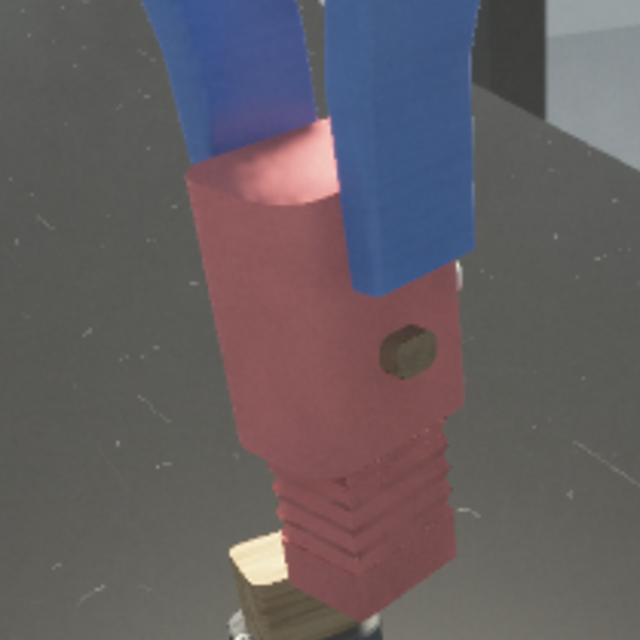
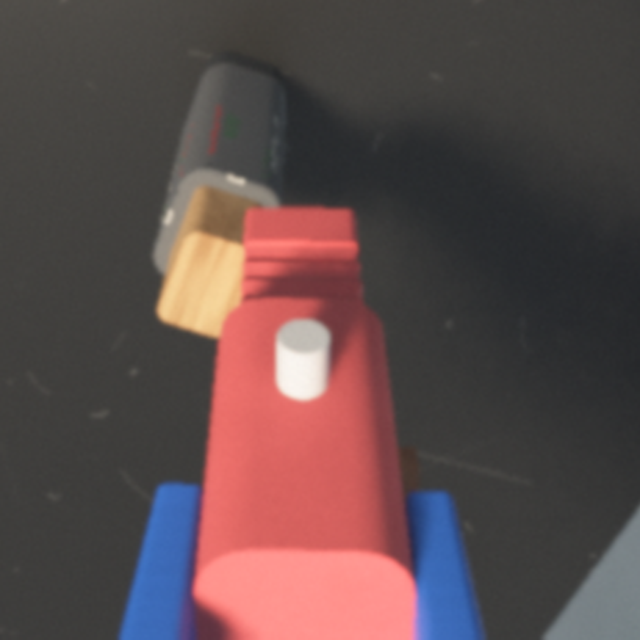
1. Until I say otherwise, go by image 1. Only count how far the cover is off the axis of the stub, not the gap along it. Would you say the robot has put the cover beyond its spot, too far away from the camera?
No

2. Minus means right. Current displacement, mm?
-15 mm

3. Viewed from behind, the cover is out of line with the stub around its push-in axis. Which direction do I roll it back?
Clockwise

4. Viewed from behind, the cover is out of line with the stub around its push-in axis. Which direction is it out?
Counterclockwise
